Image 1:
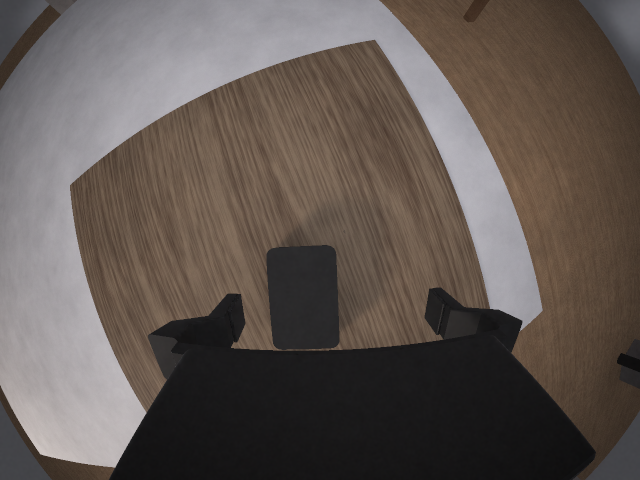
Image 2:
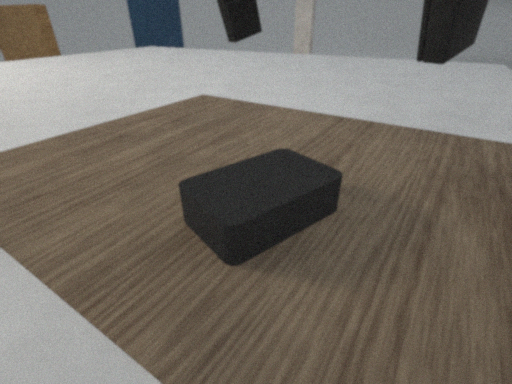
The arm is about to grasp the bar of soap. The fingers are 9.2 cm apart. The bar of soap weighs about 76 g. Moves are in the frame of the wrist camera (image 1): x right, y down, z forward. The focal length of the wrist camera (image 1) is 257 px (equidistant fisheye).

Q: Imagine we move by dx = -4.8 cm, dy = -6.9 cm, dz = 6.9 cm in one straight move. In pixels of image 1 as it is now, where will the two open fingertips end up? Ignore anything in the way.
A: [211, 195] and [328, 190]

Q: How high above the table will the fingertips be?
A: 2.1 cm

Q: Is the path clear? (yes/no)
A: yes

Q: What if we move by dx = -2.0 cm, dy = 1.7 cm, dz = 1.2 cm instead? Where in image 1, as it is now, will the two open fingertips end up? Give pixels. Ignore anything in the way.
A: [218, 329] and [382, 329]

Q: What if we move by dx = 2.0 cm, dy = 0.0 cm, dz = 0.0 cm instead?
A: [282, 310] and [459, 300]

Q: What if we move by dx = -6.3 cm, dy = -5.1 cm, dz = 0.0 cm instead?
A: [140, 209] and [301, 200]

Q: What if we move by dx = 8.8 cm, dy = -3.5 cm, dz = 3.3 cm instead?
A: [401, 239] and [511, 236]
